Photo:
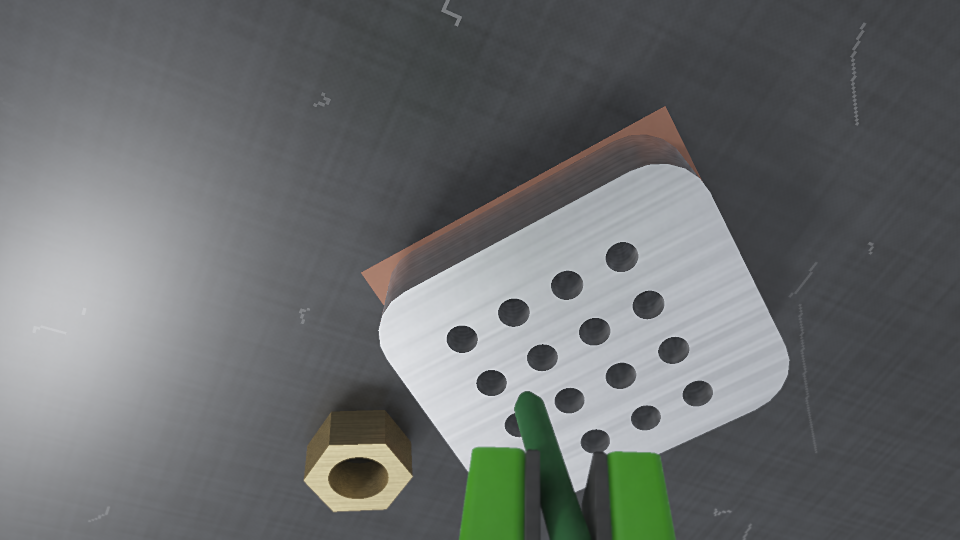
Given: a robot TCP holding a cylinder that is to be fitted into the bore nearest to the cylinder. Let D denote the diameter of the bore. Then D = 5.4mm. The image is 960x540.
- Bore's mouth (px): [513, 312]
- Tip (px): [526, 398]
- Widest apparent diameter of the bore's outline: 32 px
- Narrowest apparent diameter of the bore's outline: 28 px
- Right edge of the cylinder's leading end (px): [535, 397]
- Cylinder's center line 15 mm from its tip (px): [545, 460]
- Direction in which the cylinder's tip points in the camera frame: [-0.10, -0.36, 0.93]
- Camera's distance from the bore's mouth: 14.2 cm
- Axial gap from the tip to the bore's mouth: 28.9 mm
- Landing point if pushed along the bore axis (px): [516, 303]

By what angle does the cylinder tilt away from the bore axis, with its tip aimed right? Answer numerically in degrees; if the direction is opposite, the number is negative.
-6

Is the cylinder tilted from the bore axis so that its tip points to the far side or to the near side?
Far side

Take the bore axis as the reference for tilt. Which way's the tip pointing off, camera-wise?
Away from the camera.

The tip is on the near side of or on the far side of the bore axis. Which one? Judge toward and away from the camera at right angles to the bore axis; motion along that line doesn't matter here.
Near side
